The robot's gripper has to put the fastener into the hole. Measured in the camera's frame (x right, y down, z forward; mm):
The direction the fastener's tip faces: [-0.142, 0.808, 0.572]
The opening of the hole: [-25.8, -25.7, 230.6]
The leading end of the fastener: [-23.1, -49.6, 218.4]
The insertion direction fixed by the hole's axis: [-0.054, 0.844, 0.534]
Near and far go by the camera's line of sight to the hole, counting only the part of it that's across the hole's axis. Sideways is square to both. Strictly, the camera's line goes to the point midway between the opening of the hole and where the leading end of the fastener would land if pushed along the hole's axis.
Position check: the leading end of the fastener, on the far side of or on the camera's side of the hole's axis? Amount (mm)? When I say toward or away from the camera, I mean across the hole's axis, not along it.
2.3 mm to the far side
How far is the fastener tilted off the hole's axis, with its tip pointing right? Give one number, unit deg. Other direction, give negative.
-4.8
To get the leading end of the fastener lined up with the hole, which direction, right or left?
left
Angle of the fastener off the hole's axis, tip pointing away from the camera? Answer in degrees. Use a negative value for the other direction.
3.4
